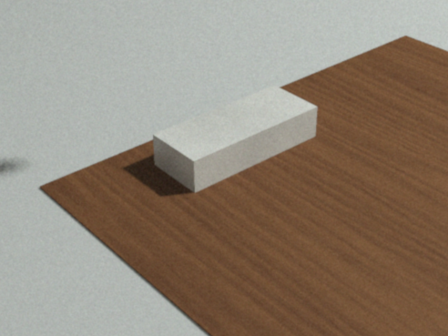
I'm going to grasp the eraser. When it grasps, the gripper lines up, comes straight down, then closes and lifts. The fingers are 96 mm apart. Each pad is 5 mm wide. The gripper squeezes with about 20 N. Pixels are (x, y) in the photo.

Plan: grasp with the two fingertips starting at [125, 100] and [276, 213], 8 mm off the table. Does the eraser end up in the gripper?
Yes.
